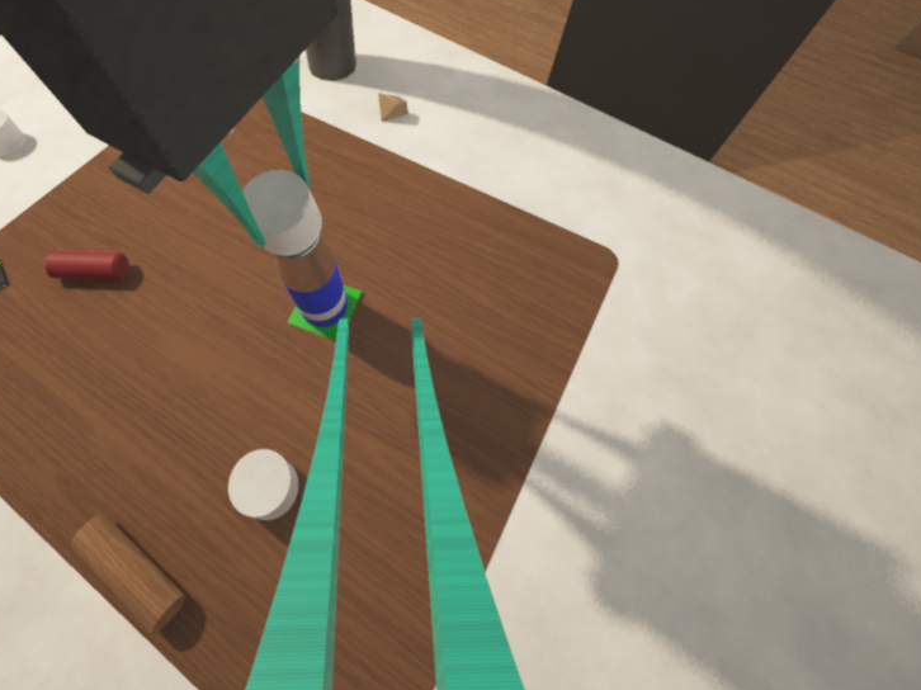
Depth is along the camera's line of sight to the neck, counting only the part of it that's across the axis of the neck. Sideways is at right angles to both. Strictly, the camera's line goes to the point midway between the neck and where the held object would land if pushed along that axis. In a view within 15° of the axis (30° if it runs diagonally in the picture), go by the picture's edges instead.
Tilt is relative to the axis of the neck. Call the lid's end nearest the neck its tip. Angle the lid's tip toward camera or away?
toward
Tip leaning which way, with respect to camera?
Away from the camera.
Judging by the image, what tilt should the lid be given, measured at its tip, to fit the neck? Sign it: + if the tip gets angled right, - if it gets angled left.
-5°
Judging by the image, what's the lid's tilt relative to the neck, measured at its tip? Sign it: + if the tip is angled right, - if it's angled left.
5°
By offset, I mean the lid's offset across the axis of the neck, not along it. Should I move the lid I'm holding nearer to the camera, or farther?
I should move it farther.
